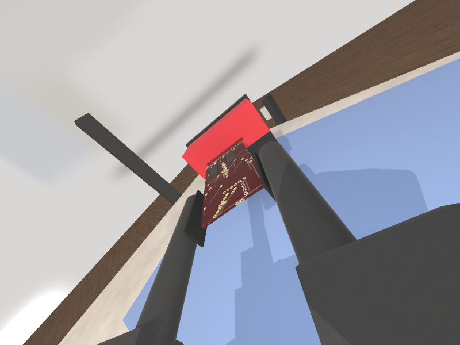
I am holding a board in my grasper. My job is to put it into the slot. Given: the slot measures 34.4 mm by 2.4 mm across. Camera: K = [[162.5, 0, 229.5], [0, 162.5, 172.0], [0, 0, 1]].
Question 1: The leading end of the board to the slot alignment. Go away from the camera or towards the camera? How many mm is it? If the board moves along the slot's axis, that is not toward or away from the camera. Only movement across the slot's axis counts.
Towards, 0.8 mm
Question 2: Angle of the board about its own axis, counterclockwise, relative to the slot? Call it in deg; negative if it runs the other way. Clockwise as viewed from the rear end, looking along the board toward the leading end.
0
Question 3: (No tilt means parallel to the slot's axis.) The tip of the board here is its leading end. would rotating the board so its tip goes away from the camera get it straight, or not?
no
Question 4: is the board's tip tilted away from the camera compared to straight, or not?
yes
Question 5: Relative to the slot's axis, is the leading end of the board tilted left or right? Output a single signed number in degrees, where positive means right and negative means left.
-4
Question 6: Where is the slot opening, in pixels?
[224, 152]
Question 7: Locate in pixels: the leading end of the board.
[223, 155]
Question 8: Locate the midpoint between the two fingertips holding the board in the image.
[230, 179]
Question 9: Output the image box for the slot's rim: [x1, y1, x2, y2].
[206, 137, 244, 166]
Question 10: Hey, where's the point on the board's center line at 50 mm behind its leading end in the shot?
[230, 191]
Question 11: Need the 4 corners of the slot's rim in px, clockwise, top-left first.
[206, 164], [242, 137], [244, 140], [208, 166]
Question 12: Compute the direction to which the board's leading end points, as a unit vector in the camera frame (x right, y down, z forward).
[-0.10, -0.43, 0.90]
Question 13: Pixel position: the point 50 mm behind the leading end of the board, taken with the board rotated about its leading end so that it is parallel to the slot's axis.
[223, 194]
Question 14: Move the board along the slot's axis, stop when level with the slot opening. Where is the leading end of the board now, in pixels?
[223, 153]
